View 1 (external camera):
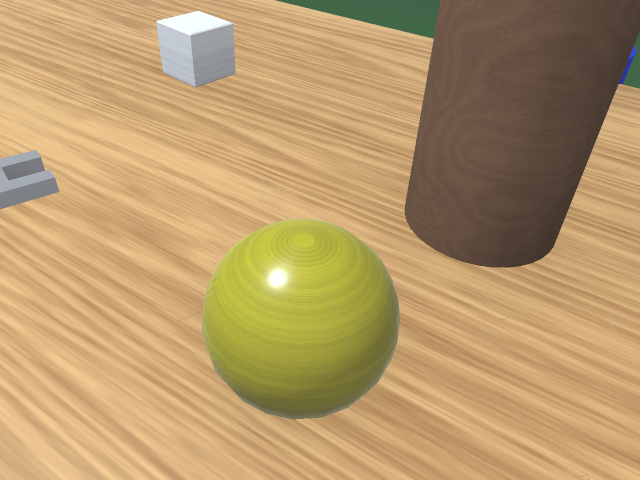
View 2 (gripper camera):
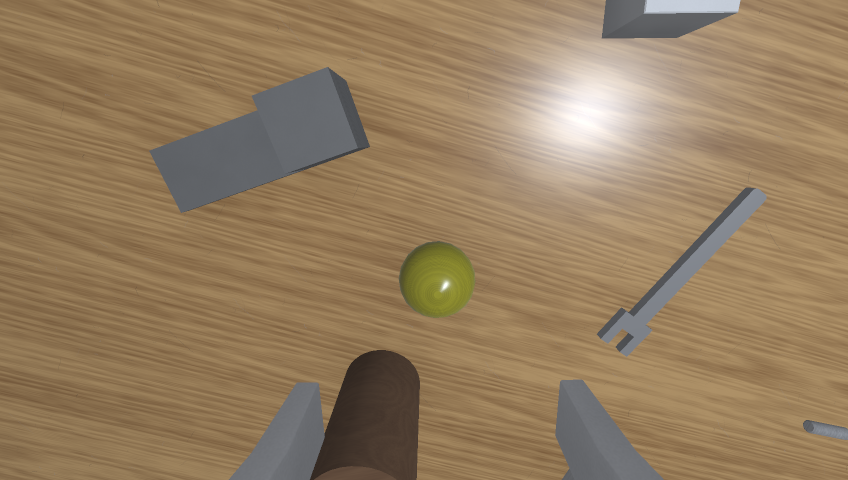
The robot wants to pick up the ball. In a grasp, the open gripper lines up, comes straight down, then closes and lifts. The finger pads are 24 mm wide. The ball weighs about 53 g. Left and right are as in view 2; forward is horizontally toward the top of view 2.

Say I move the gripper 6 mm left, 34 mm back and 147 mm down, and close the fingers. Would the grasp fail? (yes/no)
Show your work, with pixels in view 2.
Open fingertips: [371, 310] and [479, 309]
Their height above the table: 21 mm
Way in: clear.
The fingers overlap it by 29 mm from their tips.
They only catch its edge, so the first finger pushes it aside.
Answer: yes
